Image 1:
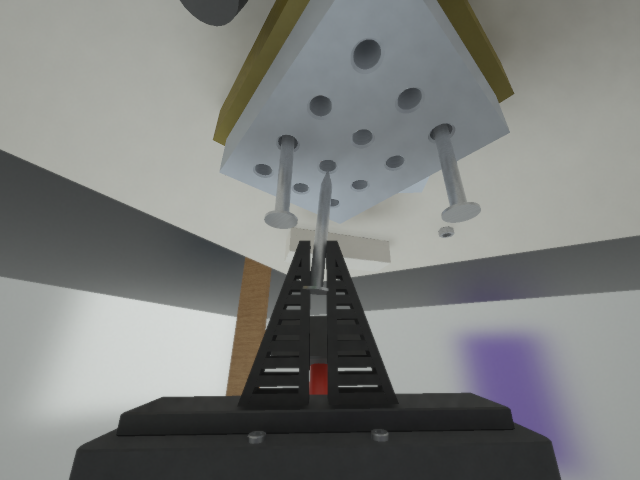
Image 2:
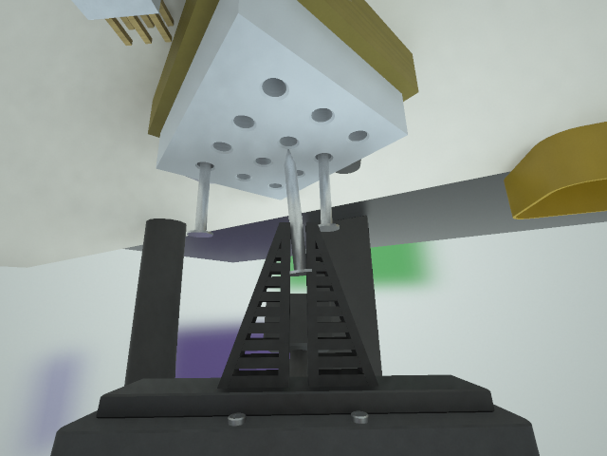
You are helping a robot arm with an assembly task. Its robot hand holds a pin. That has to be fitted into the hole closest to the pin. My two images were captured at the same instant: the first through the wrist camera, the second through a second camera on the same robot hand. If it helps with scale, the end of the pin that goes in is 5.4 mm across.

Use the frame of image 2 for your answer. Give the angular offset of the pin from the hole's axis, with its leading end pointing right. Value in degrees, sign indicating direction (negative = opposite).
-5
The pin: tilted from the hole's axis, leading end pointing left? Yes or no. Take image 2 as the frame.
Yes
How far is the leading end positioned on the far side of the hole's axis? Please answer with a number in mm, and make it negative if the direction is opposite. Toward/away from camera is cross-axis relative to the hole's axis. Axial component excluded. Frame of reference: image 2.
0.7
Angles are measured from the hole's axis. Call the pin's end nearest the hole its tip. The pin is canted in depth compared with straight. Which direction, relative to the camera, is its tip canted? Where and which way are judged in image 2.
Away from the camera
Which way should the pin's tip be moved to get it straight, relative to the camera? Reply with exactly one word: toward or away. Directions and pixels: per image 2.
toward
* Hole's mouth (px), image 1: (327, 167)
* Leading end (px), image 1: (327, 171)
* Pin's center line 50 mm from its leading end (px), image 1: (317, 276)
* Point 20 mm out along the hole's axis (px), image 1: (327, 203)
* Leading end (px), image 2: (288, 149)
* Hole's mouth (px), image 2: (288, 143)
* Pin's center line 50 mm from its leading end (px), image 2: (299, 259)
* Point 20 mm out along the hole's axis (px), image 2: (288, 184)
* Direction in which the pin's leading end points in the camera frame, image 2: [-0.11, -0.95, 0.30]
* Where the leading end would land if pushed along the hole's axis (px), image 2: (288, 144)
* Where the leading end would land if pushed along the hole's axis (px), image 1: (327, 166)
